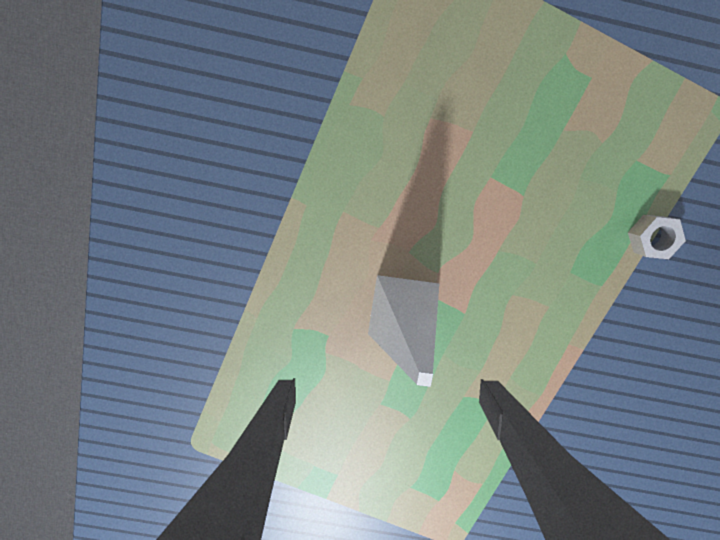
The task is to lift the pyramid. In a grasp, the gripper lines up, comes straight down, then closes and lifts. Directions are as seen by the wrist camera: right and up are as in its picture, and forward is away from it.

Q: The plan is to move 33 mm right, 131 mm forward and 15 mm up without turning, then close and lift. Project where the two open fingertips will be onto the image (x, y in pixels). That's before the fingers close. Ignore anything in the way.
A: (378, 309) and (476, 309)

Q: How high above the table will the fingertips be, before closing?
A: 95 mm

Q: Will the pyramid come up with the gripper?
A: No.

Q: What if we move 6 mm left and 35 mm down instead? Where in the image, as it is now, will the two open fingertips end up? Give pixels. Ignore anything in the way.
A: (277, 494) and (460, 494)

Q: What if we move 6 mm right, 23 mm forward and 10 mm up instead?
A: (320, 348) and (479, 349)

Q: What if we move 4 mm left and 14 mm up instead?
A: (283, 348) and (466, 349)

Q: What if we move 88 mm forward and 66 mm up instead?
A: (319, 221) and (435, 222)

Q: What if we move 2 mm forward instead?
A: (296, 388) and (477, 388)

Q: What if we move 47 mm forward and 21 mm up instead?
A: (311, 312) and (450, 313)

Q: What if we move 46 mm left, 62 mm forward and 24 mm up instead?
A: (217, 303) and (347, 304)

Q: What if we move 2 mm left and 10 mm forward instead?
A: (293, 382) and (465, 383)
